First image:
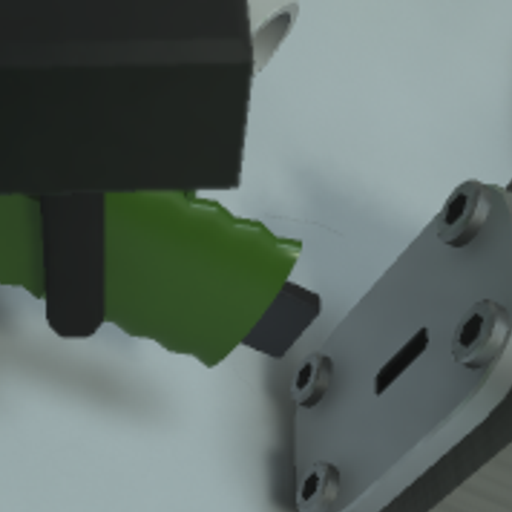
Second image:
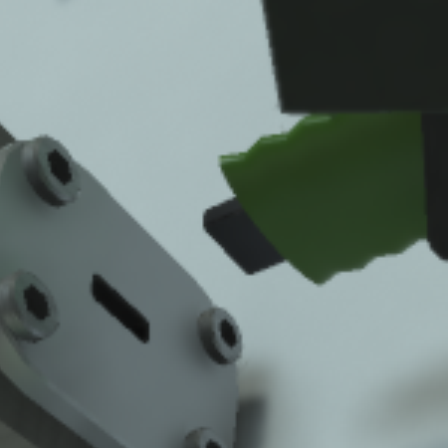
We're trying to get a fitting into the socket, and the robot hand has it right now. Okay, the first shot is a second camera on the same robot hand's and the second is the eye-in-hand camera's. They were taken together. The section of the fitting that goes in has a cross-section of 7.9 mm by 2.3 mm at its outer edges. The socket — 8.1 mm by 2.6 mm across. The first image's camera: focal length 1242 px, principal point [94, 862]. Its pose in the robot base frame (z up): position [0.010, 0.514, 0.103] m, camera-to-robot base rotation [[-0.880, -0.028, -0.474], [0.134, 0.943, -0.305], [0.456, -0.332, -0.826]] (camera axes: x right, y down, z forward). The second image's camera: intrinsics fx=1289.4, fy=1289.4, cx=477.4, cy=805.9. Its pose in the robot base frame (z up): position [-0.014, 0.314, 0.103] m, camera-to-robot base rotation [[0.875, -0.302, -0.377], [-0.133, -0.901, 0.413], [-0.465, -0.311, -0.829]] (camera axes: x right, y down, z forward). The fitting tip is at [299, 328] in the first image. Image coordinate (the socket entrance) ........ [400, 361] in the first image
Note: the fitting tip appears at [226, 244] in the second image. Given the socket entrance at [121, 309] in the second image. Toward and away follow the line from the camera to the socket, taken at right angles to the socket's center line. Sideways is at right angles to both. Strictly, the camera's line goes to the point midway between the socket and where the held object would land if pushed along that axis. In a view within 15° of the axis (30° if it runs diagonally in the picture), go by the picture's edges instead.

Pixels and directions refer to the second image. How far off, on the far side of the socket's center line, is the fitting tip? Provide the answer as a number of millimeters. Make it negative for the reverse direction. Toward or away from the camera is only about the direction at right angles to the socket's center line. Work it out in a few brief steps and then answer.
The second image: leading end at [226, 244], socket at [121, 309]
The first image: leading end at [299, 328], socket at [400, 361]
Let g be the gap along the axis, d the offset away from the second image's camera, and s the offset downward in the second image
s ≈ -1.9 mm
In the second image it looks 12.5 mm out along the axis: 0.82 g + 0.57 d = 12.5
In the first image it looks 1.1 mm across the axis (down is positive): 0.97 d + 0.23 s = 1.1
Solving: g = 14.1 mm, d = 1.6 mm
Final answer: 1.6
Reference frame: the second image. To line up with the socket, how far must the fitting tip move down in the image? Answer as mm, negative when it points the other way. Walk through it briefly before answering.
Leading end at [226, 244], socket at [121, 309]
Gap along the axis ≈ 14.2 mm
Pushed straight in, it lands at [120, 288]
Its miss has a component of 19.5 px up in the image
Scale that way ≈ 10.34 px/mm
Offset = 19.5 / 10.34 = 1.9 mm
Final answer: 1.9
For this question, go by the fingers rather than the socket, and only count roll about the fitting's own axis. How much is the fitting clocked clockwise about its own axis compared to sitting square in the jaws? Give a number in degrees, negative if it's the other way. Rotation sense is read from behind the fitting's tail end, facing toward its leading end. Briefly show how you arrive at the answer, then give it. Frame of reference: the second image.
Across its leading end, its midline runs from [201, 217] to [250, 269]
Square in the fingers, that would run from [201, 217] to [250, 269]
So it's rolled about 0°
Final answer: 0
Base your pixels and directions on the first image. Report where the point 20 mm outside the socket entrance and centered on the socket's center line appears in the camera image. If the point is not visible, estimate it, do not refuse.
[250, 293]
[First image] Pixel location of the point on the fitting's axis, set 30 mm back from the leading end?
[41, 215]
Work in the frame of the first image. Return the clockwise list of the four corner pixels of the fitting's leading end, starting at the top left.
[321, 293], [322, 310], [278, 361], [277, 345]
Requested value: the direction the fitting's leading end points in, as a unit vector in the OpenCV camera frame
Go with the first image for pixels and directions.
[0.89, 0.18, 0.42]
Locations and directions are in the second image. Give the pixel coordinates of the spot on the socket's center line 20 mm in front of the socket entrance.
[274, 246]
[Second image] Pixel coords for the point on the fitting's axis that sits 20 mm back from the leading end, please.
[394, 172]
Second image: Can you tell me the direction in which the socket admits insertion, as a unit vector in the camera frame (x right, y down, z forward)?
[-0.89, 0.14, 0.44]
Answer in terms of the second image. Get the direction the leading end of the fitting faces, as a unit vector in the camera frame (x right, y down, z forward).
[-0.89, 0.15, 0.44]
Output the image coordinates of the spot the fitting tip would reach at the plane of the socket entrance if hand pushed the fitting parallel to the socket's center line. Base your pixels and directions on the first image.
[405, 375]
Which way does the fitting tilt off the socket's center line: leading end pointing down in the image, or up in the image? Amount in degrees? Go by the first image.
0°
